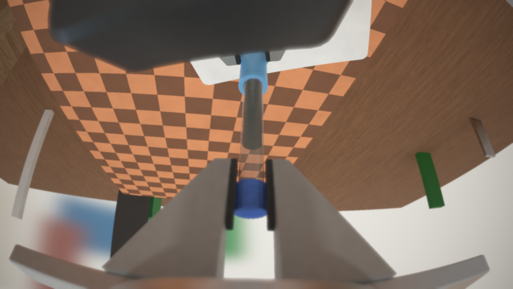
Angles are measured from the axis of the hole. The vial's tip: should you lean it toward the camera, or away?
away
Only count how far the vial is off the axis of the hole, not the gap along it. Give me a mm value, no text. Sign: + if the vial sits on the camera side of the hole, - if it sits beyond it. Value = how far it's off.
6.8
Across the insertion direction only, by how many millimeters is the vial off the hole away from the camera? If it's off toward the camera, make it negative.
-6.8 mm
